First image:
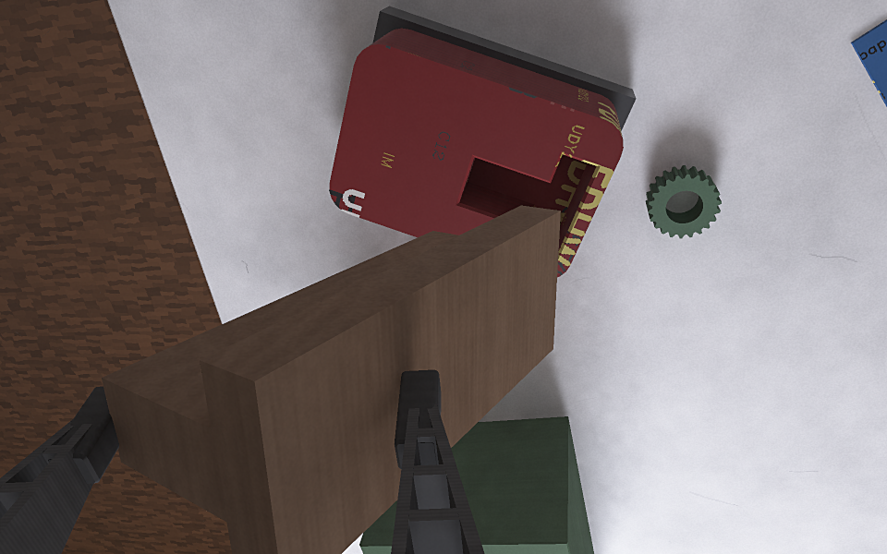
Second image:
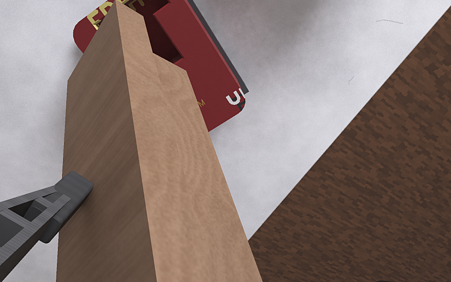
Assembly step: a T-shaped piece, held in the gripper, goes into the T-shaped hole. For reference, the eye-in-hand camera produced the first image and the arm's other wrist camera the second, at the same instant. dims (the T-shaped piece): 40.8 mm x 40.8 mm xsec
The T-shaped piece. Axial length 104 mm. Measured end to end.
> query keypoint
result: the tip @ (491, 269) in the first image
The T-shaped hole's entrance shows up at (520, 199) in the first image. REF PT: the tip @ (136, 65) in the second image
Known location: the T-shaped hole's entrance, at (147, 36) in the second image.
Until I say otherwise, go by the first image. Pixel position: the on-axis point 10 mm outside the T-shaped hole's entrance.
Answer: (518, 210)

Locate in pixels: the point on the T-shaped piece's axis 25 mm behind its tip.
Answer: (445, 298)

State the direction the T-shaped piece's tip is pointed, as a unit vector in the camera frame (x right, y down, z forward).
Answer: [0.54, -0.30, 0.78]

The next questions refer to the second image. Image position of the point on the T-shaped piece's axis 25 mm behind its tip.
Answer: (143, 102)

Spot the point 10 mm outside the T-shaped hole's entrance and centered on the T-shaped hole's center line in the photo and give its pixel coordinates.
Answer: (145, 39)

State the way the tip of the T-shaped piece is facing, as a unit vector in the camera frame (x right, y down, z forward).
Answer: [-0.28, -0.71, 0.65]

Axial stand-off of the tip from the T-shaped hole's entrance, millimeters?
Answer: 57.7 mm

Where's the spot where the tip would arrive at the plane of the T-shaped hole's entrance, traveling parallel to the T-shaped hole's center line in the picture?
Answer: (152, 44)

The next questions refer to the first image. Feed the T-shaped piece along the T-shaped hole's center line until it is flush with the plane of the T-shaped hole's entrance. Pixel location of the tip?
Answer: (508, 194)

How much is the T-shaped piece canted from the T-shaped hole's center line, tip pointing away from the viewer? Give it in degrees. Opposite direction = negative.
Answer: +5

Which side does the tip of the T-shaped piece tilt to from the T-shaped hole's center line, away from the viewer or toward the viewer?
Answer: away

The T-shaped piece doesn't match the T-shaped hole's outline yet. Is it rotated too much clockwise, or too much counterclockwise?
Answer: It's rotated too much counterclockwise.

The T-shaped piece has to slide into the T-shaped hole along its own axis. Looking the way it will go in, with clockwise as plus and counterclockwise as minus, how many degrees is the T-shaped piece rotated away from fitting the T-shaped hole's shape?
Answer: -20°

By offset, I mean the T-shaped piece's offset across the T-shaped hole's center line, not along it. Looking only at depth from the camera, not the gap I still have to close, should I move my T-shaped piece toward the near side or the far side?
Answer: Toward the far side.

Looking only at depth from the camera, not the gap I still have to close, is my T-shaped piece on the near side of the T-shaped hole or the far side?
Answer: It's on the near side.
